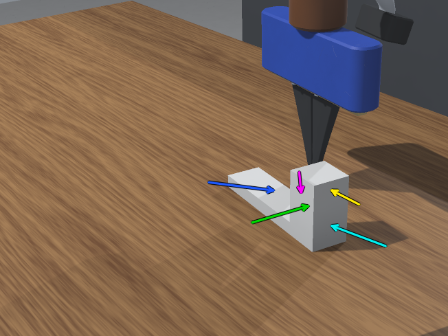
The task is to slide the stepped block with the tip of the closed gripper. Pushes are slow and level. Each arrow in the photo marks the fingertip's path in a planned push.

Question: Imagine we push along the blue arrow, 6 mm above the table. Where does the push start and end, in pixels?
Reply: From (208, 182) to (273, 190)

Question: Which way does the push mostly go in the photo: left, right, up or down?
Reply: right

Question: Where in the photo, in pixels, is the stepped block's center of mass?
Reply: (300, 203)

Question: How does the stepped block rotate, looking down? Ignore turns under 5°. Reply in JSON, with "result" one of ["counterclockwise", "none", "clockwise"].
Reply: {"result": "clockwise"}
